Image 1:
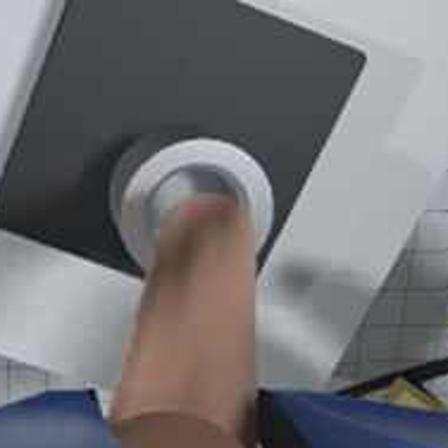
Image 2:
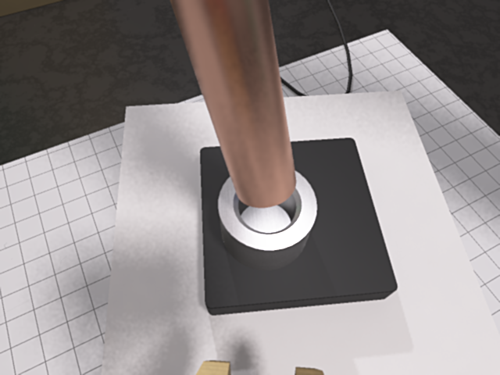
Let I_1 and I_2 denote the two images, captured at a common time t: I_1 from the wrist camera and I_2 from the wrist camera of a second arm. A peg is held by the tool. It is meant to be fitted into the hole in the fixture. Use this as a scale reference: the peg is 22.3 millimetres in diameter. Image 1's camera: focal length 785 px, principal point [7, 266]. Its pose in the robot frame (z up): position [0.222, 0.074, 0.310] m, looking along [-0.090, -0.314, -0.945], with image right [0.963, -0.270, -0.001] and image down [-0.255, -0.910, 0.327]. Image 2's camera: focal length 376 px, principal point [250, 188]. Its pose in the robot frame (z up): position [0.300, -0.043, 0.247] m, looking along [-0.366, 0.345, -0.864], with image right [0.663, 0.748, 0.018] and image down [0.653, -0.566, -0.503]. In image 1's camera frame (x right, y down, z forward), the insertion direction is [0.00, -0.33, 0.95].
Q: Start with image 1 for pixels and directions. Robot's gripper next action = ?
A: Tilt the peg's back end 16° to the right and 6° toward the top of the picture, pivoting on its tip. Shift the peg 0.0008 m to the right and 0.0013 m toward the top of the picture. Then push it straight in.
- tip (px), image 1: [206, 236]
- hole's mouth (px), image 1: [196, 215]
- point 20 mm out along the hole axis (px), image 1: [216, 238]
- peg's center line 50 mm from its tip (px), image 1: [192, 339]
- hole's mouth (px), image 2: [267, 203]
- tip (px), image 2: [265, 183]
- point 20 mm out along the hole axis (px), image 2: [270, 176]
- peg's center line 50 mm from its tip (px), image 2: [234, 58]
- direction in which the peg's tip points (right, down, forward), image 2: [0.19, 0.66, 0.73]
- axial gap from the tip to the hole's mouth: 0.0145 m
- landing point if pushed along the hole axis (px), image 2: [263, 202]
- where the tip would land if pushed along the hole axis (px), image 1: [193, 220]
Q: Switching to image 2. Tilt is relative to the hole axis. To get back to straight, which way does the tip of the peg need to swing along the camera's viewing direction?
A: Away from the camera
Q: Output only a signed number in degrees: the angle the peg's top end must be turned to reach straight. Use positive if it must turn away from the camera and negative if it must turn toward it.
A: -10
